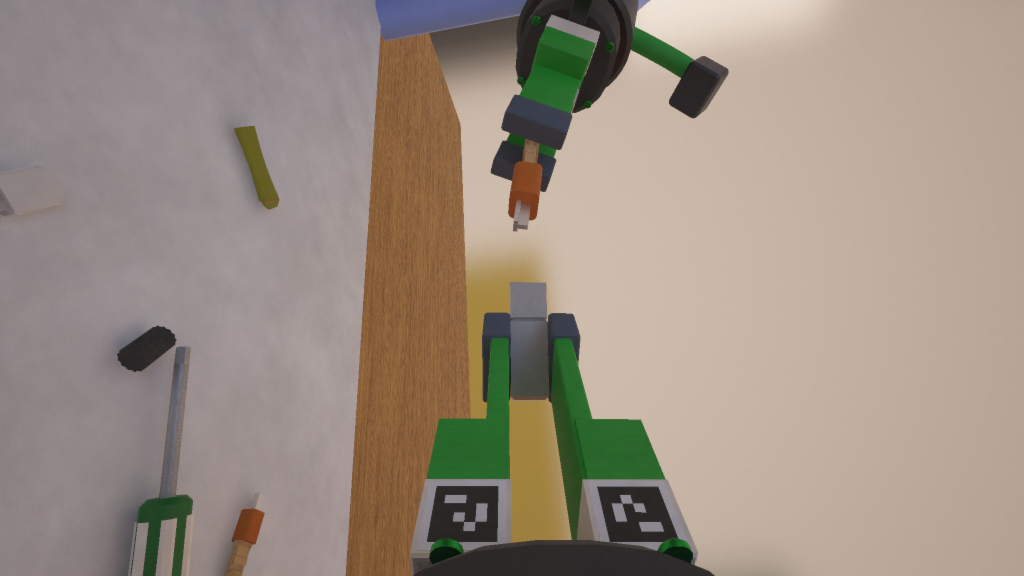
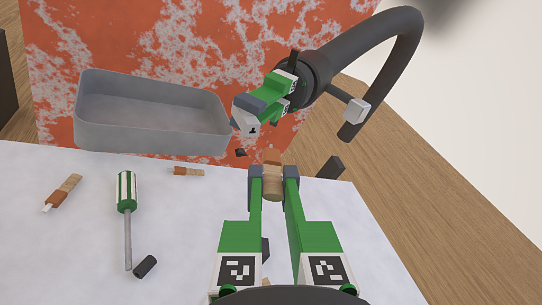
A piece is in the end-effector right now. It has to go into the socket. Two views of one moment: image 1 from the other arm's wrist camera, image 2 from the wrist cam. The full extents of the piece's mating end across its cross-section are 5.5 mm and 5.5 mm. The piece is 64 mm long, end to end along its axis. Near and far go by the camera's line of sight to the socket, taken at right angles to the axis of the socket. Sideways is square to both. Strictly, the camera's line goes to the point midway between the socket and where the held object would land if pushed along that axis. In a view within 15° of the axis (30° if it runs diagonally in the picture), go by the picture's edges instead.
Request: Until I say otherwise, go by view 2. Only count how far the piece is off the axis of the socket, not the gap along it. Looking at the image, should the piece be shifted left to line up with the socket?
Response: Yes
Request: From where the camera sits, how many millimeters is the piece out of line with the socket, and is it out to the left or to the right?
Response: 5.1 mm, to the right
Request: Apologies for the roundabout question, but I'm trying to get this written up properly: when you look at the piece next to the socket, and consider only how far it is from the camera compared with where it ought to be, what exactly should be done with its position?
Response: Move it closer to the camera
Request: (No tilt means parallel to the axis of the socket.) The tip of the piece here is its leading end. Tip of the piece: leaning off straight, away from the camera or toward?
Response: Away
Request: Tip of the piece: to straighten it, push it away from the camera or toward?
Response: Toward
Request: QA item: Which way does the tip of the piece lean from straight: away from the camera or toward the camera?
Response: The tip leans 22° away from the camera.
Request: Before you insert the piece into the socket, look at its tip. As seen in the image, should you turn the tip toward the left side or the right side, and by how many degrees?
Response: The left side, 15 degrees
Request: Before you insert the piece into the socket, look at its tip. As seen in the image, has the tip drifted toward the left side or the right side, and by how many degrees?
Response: The right side, 15 degrees
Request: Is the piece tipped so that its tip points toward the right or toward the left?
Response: Its tip points toward the right.
